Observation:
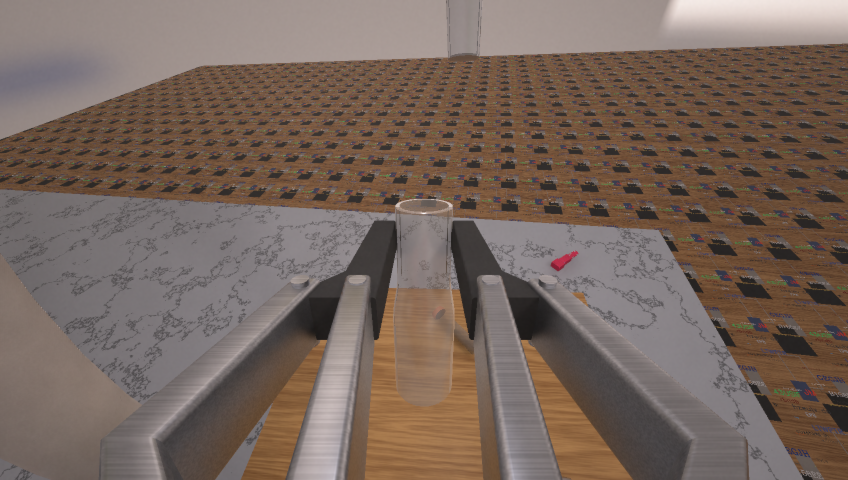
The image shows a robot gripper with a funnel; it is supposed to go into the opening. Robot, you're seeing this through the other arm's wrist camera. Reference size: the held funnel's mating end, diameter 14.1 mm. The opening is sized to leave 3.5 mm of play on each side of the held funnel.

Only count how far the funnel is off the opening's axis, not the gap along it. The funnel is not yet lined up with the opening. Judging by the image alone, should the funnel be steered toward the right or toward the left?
Toward the left
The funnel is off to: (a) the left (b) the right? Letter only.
b
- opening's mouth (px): (424, 205)
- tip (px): (463, 58)
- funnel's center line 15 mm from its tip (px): (464, 8)
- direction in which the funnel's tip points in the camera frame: [0.03, 0.93, 0.37]
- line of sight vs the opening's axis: 76°
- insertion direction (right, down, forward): [0.00, 0.93, 0.36]
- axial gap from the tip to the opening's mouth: 54.4 mm
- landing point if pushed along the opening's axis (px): (457, 205)
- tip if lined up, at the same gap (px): (424, 58)
